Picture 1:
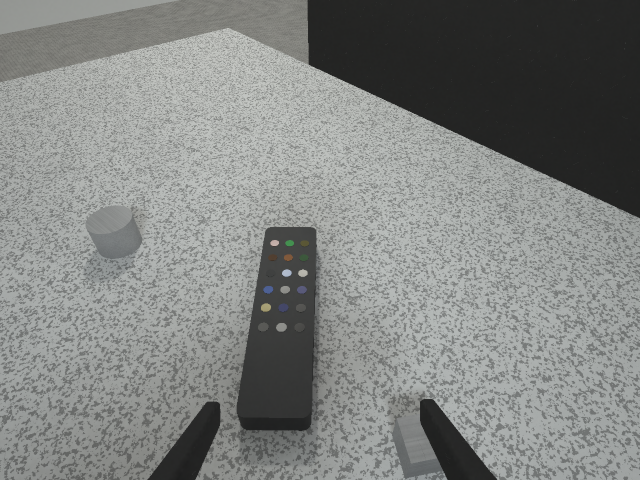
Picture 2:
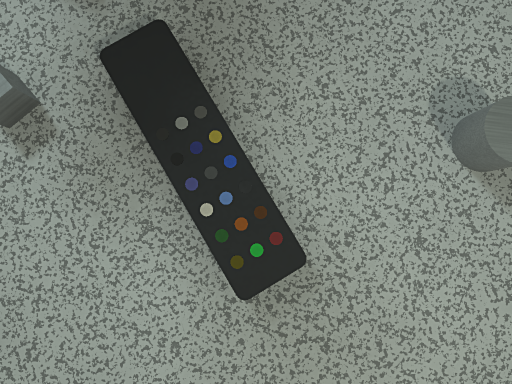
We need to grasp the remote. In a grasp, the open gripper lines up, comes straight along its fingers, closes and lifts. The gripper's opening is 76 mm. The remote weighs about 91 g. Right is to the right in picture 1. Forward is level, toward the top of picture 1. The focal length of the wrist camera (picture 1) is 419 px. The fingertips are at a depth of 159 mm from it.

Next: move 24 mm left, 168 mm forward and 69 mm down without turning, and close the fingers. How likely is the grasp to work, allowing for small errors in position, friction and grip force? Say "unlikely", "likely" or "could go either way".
could go either way
